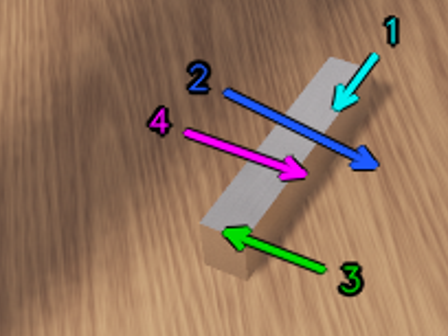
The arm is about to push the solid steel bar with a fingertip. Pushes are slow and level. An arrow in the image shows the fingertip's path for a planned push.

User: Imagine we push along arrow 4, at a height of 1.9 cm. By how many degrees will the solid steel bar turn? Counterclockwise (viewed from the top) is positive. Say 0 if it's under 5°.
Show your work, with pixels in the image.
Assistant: The push goes from [187, 132] to [302, 174].
In the image, it goes mostly right.
The center of mass is at [291, 162]. Projected to the push's height, it's at [290, 155].
The push's line passes below the center of mass.
Pushing right, below the center of mass, turns it counterclockwise.
Answer: 24
